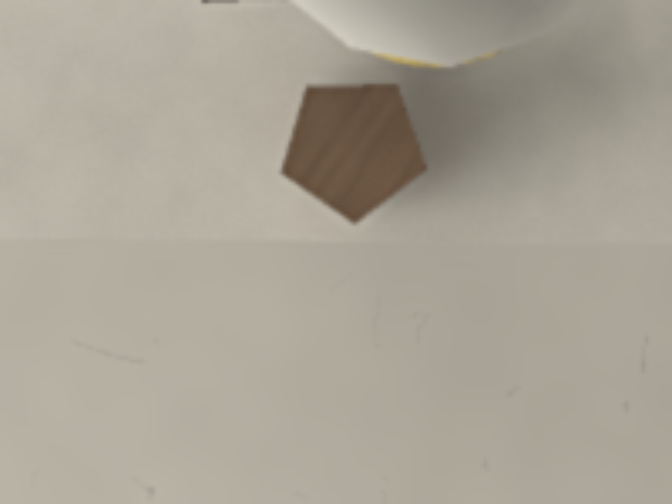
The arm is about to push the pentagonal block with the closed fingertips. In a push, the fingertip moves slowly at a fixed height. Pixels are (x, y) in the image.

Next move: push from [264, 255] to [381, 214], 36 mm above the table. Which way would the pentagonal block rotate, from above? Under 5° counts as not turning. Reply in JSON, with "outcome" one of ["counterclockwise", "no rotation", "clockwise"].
{"outcome": "counterclockwise"}
